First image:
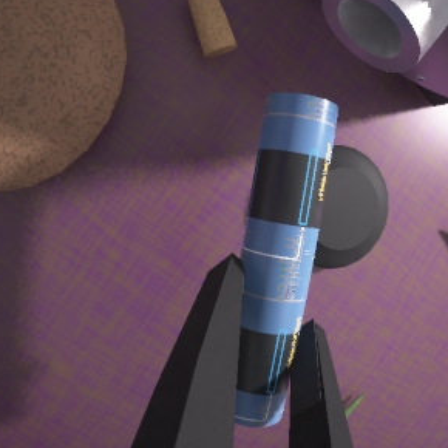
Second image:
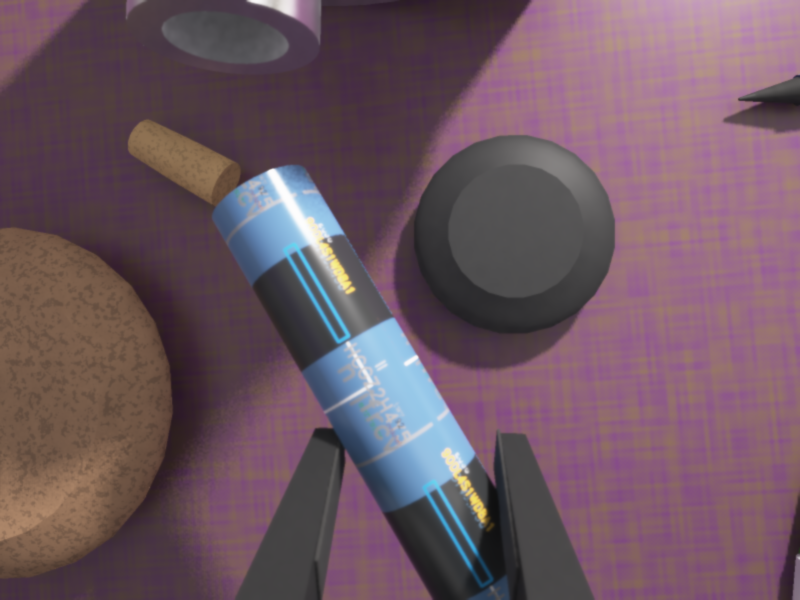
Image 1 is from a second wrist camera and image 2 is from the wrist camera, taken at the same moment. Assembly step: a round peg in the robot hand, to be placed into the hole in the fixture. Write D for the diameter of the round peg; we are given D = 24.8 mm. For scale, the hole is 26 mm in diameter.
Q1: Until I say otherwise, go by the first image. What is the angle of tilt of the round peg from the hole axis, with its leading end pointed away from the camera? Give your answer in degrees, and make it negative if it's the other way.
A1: -6
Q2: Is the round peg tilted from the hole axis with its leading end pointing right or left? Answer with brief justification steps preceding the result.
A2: Leading end at (302, 102)
50 mm back along its center line: (278, 247)
If it were straight, that would be at (204, 213)
The difference has a component of 80.0 px right
At about 3.03 px/mm, that's 80.0 / 3.03 = 26.4 mm
Its rear end leans asin(26.4 / 50) = 32° that way, so its leading end points left
Answer: left
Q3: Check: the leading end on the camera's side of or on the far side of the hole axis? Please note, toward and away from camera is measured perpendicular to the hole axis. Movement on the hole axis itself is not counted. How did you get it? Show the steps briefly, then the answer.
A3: The first image: leading end at (302, 102), hole at (369, 28)
The second image: leading end at (260, 195), hole at (226, 39)
Let g be the gap along the axis, d the offset away from the first image's camera, and s the offset to the right in the first image
s ≈ 0.4 mm
In the first image it looks 34.0 mm out along the axis: 0.82 g + 0.57 d = 34.0
In the second image it looks 8.6 mm across the axis (right is positive): 0.53 d + 0.85 s = 8.6
Solving: g = 30.6 mm, d = 15.6 mm
Answer: far side
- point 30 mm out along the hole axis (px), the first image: (315, 87)
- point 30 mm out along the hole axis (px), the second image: (222, 179)
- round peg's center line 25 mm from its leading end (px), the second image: (313, 285)
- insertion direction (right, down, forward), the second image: [0.02, -1.00, 0.02]
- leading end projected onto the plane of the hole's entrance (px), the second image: (263, 67)
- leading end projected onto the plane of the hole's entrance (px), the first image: (353, 46)
